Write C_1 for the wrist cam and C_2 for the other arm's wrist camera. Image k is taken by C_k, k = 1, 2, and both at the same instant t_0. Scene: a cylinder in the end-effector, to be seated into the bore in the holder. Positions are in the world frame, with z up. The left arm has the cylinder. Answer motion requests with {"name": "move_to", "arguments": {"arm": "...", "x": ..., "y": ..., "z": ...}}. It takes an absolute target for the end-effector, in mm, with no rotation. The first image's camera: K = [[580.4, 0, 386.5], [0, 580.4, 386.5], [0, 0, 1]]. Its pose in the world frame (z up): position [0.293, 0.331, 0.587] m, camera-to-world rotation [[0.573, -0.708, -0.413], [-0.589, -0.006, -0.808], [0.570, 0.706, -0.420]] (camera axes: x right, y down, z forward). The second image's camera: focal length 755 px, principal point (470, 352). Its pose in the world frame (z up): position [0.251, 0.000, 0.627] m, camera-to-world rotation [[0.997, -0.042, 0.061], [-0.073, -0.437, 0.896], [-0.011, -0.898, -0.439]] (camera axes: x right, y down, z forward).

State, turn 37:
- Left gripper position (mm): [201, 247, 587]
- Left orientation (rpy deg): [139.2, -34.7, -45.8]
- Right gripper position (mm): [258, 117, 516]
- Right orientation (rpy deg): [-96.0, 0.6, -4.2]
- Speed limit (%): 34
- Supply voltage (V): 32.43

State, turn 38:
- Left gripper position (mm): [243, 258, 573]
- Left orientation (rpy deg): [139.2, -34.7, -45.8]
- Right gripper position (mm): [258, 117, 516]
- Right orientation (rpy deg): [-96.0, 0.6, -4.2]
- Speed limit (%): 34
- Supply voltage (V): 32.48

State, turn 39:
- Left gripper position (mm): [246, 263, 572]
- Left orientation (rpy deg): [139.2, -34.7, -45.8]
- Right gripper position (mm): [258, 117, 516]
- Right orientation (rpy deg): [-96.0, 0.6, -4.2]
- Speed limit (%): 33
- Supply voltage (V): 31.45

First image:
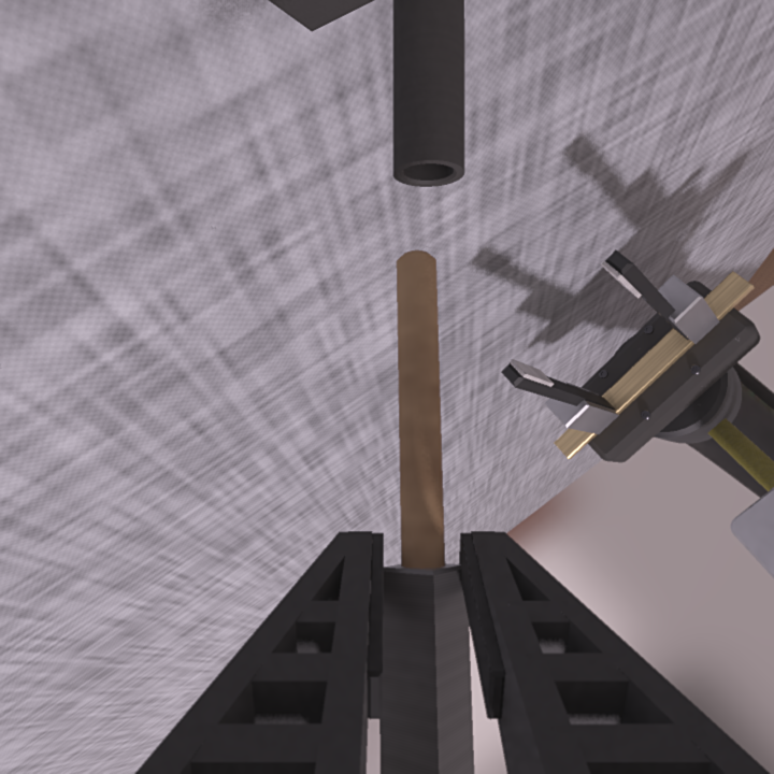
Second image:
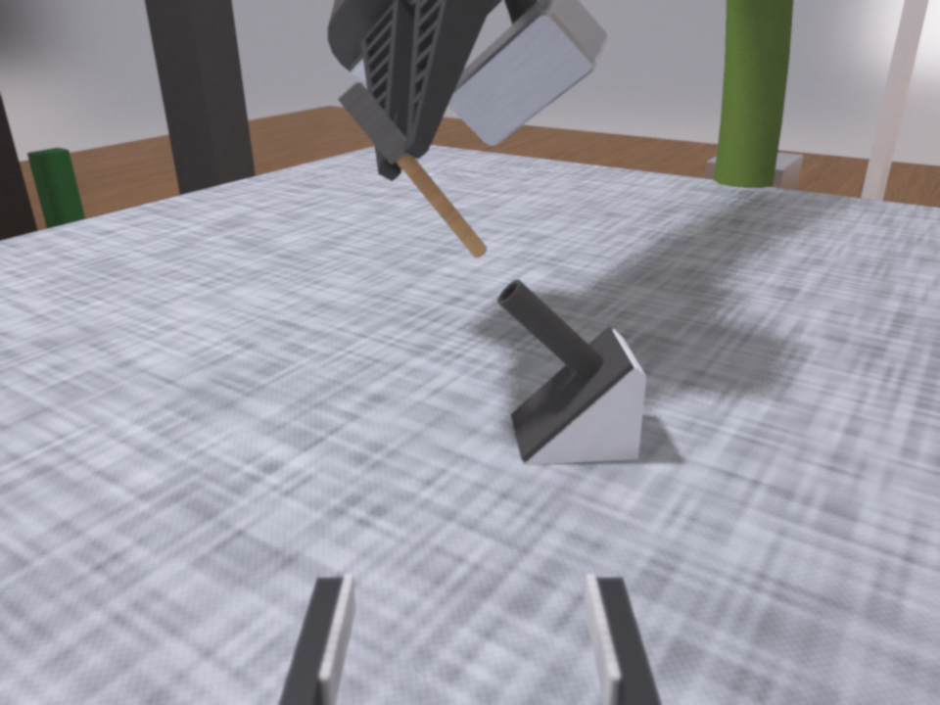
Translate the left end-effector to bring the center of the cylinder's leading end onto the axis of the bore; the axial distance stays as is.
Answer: {"name": "move_to", "arguments": {"arm": "left", "x": 244, "y": 256, "z": 570}}
